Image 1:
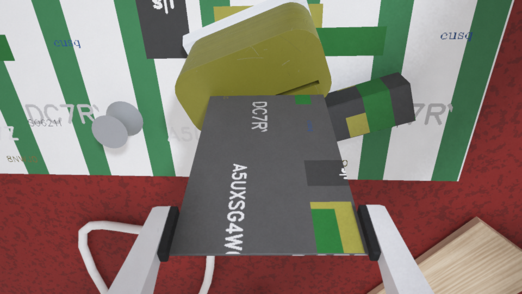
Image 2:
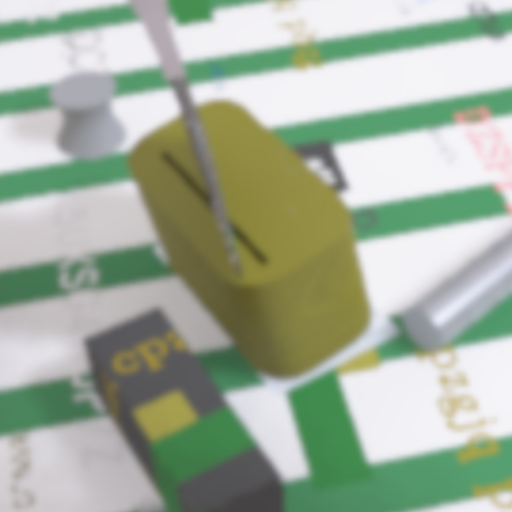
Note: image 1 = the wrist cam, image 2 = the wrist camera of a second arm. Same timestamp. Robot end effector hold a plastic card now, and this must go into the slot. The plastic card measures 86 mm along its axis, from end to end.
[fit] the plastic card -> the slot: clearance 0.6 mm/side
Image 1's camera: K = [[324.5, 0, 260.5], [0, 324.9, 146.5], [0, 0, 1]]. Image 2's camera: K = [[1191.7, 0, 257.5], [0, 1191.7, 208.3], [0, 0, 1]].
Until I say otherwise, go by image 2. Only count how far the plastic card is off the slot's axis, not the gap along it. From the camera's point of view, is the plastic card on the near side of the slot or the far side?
The near side.
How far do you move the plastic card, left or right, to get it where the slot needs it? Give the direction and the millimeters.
2.7 mm left
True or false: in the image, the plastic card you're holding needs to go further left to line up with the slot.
True
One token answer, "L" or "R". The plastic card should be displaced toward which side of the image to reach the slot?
L
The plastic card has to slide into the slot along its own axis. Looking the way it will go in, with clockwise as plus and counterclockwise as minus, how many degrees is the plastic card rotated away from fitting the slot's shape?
+21°
